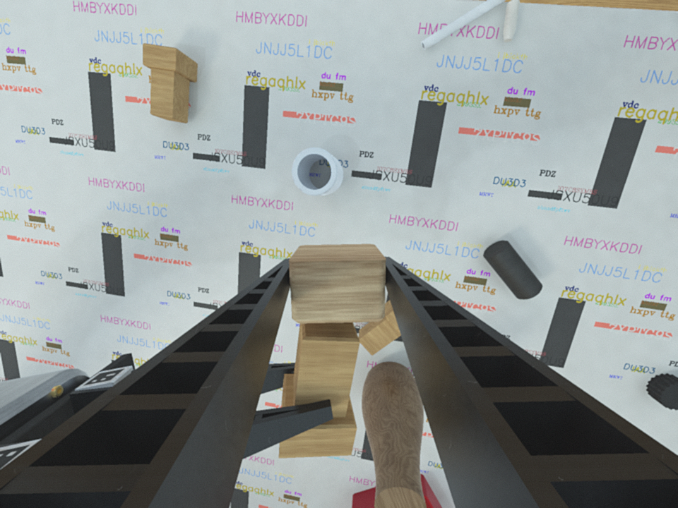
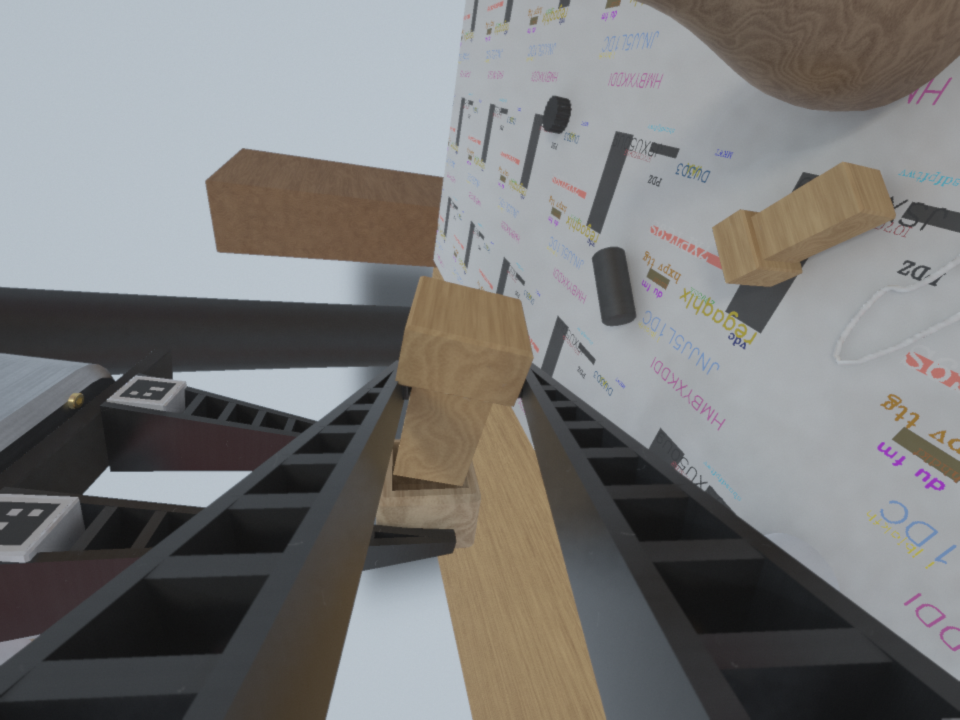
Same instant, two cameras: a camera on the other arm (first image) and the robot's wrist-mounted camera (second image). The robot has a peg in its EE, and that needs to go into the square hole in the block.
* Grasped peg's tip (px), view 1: (328, 322)
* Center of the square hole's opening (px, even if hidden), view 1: (339, 306)
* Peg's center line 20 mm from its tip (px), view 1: (322, 362)
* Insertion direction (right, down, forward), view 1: [-0.02, -0.98, -0.20]
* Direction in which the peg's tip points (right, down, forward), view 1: [0.14, -0.94, -0.31]
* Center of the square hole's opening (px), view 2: (428, 463)
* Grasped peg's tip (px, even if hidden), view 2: (430, 456)
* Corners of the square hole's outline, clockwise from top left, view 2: (392, 442), (458, 441), (469, 487), (391, 490)
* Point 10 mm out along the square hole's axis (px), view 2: (430, 440)
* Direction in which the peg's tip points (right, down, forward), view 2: [-0.26, 0.81, 0.53]
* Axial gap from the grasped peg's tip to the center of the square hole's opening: 7 mm
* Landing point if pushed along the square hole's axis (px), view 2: (429, 472)
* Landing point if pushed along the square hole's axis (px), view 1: (328, 306)

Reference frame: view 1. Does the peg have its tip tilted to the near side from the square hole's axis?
Yes

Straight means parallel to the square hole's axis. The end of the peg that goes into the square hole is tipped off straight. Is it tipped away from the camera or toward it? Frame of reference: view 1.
toward

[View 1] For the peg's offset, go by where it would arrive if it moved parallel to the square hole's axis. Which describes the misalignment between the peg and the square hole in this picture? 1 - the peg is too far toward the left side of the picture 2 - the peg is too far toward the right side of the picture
1

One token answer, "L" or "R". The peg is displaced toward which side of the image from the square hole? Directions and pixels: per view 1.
L

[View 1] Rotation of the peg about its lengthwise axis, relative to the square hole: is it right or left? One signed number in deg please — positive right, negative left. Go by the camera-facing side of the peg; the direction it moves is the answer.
8

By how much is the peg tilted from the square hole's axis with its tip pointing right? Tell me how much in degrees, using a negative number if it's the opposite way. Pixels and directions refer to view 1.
9

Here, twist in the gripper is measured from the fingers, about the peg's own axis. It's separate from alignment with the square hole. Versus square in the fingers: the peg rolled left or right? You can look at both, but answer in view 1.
Right

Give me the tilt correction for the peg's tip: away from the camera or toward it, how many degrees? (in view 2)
Toward the camera, 8°

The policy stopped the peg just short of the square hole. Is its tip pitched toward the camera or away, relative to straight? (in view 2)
Its tip is pitched away from the camera.
